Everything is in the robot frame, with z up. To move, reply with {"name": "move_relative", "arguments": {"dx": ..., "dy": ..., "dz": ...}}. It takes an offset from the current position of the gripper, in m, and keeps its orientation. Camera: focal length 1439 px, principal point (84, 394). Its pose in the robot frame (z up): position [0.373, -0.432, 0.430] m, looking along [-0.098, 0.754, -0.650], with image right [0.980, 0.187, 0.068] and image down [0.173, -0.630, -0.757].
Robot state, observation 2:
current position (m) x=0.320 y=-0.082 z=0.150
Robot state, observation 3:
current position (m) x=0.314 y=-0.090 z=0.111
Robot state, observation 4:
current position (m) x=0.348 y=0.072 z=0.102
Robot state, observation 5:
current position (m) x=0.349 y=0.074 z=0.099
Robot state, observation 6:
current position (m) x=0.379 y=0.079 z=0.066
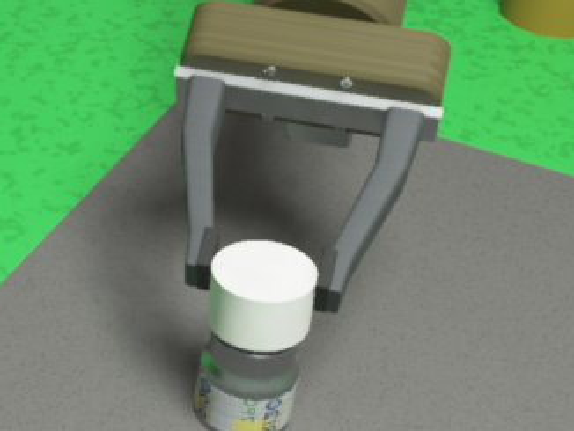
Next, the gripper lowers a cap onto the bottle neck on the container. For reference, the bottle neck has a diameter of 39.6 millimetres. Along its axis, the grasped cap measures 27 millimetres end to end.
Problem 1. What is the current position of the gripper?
x=0.379 y=0.079 z=0.066
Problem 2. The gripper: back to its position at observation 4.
{"name": "move_relative", "arguments": {"dx": -0.031, "dy": -0.007, "dz": 0.036}}
